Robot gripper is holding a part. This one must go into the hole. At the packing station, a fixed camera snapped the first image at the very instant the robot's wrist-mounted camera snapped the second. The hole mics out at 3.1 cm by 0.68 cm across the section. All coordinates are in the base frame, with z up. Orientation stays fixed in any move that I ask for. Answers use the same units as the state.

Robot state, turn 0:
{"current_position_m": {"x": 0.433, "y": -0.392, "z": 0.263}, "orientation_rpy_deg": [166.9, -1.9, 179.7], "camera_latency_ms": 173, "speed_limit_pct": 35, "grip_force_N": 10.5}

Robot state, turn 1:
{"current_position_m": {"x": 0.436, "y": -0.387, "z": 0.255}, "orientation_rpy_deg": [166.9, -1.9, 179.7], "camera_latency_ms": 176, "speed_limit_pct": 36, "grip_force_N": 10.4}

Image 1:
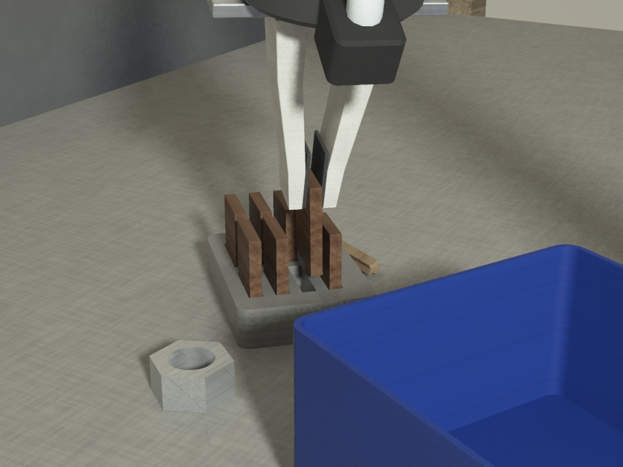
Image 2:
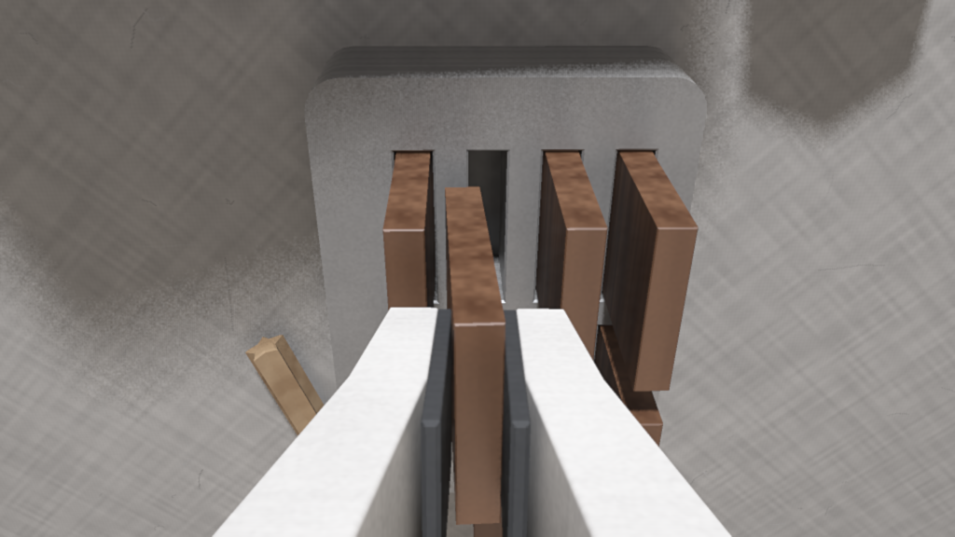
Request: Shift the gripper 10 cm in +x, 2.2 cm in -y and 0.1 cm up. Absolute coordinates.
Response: {"x": 0.536, "y": -0.409, "z": 0.256}
